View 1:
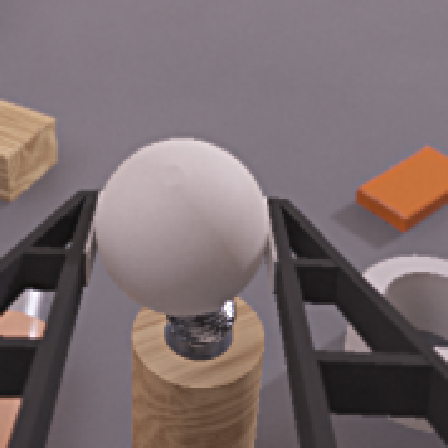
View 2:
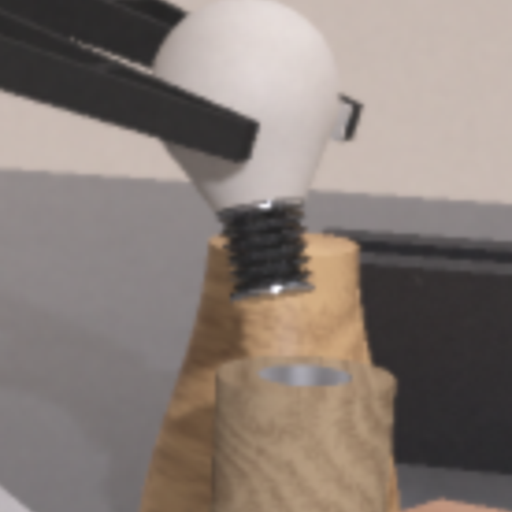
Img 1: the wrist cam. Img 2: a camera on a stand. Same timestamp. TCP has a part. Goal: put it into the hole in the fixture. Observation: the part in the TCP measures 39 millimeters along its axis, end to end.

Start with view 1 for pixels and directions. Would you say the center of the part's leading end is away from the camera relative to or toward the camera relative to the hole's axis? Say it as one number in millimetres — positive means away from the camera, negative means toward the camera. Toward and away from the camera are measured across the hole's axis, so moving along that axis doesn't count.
-5
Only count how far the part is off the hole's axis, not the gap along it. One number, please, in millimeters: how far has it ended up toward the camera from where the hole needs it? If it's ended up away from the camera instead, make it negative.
+5 mm
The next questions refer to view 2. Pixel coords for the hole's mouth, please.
(305, 375)
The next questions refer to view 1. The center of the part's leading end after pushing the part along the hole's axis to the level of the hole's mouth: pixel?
(199, 356)
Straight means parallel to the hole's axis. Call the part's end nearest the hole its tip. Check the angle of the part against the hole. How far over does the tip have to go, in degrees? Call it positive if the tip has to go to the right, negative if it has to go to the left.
-7.7°
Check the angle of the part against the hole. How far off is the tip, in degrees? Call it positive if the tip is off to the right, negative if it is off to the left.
+7.7°
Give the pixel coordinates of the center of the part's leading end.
(201, 314)
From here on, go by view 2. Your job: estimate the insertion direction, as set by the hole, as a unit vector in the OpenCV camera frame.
[-0.03, 0.96, 0.26]
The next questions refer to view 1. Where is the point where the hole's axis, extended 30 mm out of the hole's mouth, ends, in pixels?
(204, 200)
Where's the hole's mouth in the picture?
(198, 333)
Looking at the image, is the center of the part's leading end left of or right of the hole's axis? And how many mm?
0 mm
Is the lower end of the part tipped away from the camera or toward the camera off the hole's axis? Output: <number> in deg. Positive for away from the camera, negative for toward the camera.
17.0
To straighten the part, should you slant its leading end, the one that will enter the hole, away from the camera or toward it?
toward
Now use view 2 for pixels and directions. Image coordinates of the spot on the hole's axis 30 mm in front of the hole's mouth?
(317, 147)
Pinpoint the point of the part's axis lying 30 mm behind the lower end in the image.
(241, 71)
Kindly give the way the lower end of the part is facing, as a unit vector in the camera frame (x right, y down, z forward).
[0.14, 0.99, -0.01]
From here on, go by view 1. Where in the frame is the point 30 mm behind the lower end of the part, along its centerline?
(179, 214)
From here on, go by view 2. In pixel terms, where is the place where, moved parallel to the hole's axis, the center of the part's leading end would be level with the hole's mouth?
(269, 370)
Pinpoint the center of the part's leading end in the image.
(272, 296)
